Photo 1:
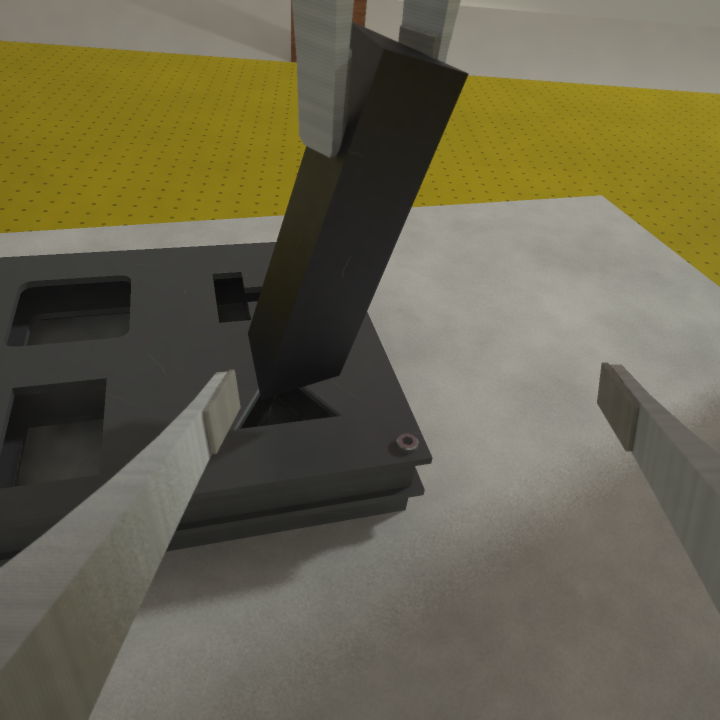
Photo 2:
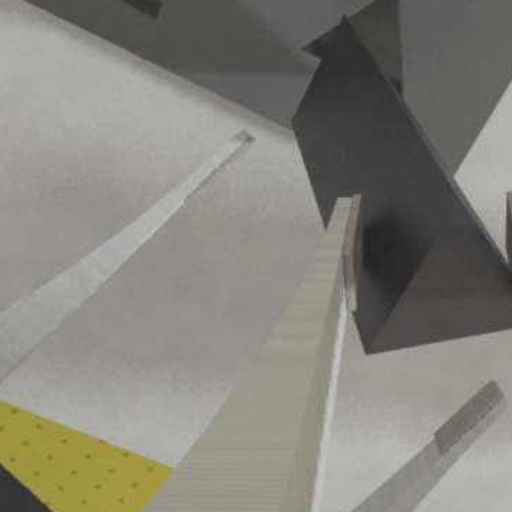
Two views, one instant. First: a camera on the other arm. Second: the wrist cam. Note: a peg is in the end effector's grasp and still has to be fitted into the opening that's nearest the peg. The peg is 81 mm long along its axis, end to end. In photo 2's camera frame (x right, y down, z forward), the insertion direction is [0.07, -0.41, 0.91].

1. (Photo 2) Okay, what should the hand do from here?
Swing the peg's back end 17 deg left, pivoting on its leading end. Roll it 29 deg clockwise, as seen from its back end. Shift the peg 1.7 mm right and 4.3 mm to the near side. Then guide it straight in.
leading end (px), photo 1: (283, 368)
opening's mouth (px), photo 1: (283, 400)
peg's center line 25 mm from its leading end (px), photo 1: (312, 288)
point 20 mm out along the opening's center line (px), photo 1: (283, 346)
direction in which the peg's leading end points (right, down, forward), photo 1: [-0.35, 0.78, 0.52]
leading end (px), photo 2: (348, 82)
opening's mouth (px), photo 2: (365, 47)
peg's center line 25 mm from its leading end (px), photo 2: (372, 129)
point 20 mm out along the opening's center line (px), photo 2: (359, 70)
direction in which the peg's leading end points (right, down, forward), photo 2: [-0.21, -0.48, 0.85]
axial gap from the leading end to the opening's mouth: 16.5 mm
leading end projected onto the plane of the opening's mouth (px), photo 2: (354, 62)
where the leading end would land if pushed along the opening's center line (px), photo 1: (283, 412)
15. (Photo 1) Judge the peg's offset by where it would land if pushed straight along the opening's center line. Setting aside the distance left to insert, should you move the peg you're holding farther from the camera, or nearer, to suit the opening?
Farther
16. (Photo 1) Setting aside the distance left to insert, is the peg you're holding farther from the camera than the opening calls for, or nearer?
Nearer
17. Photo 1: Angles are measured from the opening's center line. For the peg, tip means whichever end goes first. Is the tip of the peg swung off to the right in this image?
No.
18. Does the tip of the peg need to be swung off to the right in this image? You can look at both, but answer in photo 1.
Yes.
